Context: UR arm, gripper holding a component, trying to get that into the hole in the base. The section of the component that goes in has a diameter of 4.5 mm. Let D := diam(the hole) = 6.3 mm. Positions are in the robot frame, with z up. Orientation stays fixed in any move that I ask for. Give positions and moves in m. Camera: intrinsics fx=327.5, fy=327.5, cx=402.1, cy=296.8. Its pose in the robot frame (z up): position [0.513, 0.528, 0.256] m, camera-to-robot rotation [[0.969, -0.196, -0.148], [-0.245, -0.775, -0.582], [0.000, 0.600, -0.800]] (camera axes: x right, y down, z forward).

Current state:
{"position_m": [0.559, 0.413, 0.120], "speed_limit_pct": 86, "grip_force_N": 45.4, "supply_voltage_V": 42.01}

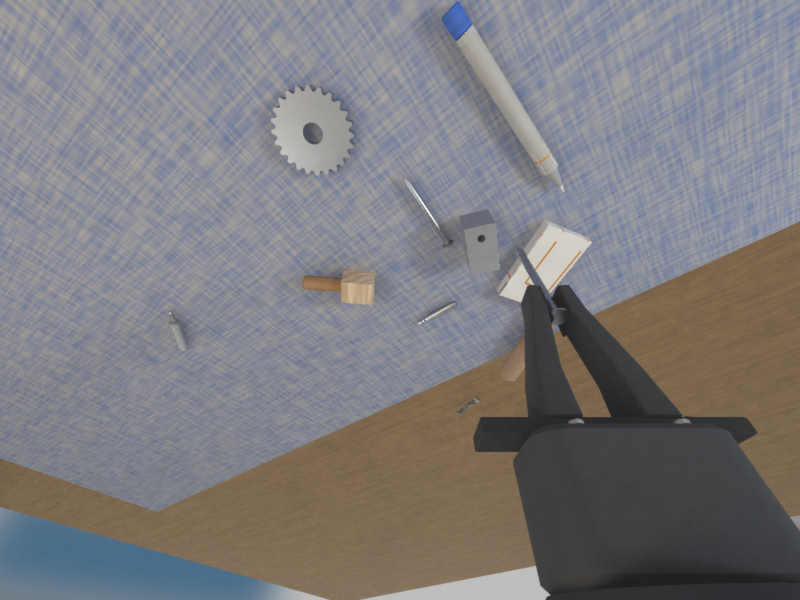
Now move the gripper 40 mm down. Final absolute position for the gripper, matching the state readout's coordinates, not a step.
[0.559, 0.413, 0.080]

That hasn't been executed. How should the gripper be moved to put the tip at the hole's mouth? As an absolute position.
[0.543, 0.401, 0.077]
